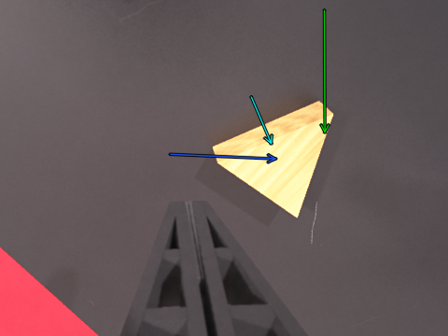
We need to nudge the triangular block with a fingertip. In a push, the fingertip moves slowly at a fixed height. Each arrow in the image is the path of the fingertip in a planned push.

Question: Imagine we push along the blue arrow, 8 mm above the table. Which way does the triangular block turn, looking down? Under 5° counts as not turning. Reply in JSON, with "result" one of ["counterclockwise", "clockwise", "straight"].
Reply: {"result": "straight"}
